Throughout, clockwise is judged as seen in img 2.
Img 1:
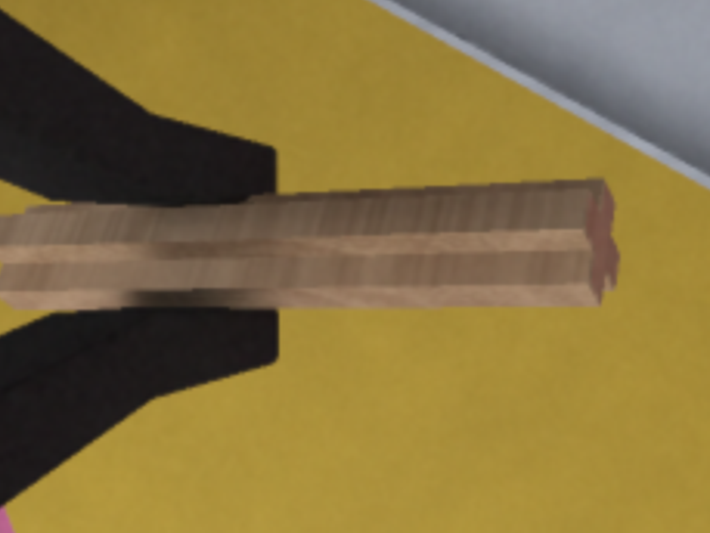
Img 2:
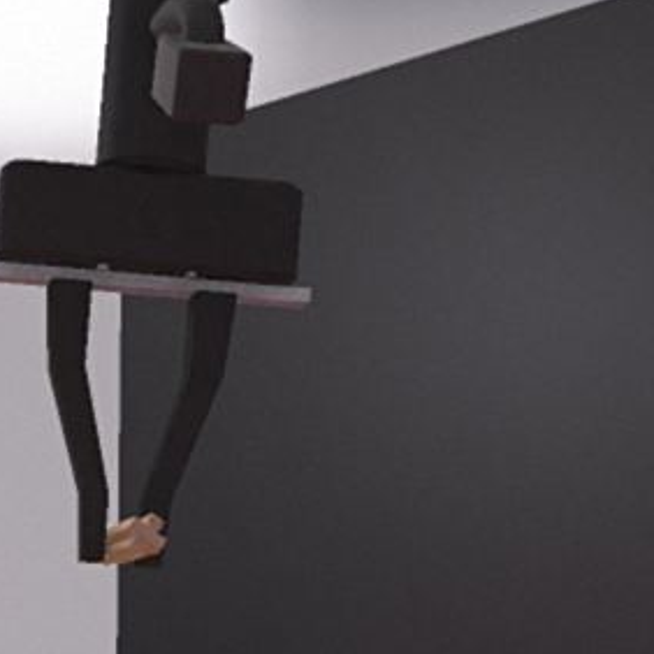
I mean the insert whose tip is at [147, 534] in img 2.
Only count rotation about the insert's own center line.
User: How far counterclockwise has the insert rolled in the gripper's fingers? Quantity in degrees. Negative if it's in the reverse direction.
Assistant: -31
